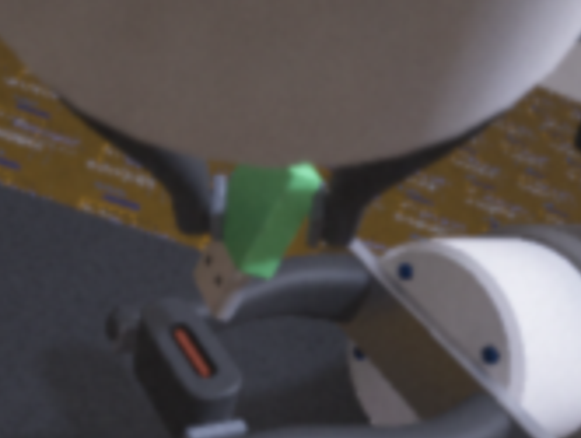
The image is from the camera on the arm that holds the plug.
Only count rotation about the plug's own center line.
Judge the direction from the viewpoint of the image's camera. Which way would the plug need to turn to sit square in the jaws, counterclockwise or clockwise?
clockwise

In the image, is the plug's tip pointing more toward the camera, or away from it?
away

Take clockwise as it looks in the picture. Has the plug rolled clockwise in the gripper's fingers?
no
